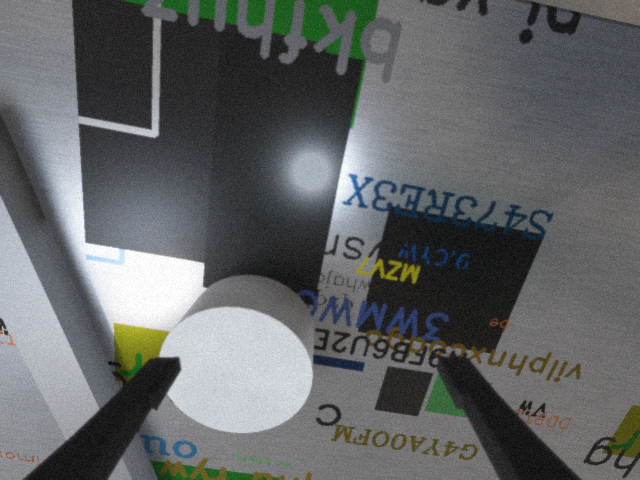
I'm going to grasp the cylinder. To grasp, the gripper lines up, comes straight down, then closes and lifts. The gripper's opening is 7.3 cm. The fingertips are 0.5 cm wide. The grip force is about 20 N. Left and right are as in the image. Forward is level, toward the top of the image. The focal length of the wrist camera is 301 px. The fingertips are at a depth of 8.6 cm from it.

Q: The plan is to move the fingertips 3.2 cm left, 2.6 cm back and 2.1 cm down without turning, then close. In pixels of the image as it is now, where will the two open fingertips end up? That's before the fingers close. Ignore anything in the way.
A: [132, 381] and [324, 381]

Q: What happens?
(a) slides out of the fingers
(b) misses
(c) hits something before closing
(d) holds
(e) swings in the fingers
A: b
